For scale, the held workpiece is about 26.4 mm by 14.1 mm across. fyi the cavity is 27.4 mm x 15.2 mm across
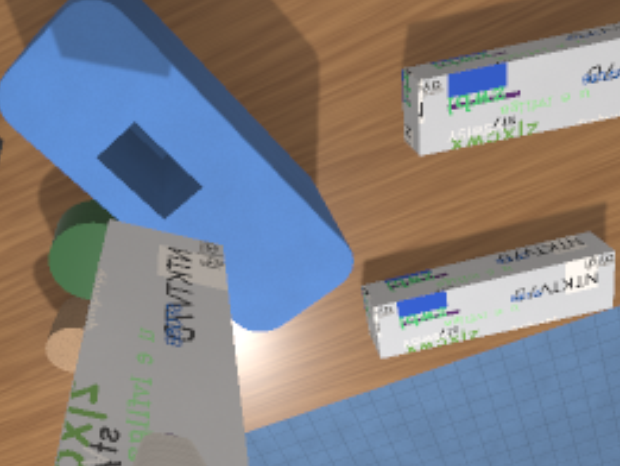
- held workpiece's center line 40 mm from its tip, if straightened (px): (161, 384)
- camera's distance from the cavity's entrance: 16.9 cm
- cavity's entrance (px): (150, 172)
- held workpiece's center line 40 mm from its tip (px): (151, 385)
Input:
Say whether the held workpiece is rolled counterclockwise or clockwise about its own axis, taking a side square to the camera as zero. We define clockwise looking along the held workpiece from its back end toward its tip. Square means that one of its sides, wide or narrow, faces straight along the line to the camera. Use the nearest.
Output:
clockwise
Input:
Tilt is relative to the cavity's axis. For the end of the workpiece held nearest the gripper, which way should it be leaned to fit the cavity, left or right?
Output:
right
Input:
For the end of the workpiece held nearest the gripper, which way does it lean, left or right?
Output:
left
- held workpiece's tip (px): (159, 257)
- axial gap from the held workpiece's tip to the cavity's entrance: 36 mm
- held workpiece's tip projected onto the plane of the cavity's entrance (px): (157, 188)
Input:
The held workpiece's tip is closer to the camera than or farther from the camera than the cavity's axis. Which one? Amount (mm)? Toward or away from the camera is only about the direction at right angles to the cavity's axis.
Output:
farther, 5 mm
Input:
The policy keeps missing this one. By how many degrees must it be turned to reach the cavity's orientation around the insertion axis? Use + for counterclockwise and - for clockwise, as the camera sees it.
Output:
-32°
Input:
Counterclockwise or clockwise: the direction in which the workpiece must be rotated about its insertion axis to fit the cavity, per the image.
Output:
clockwise
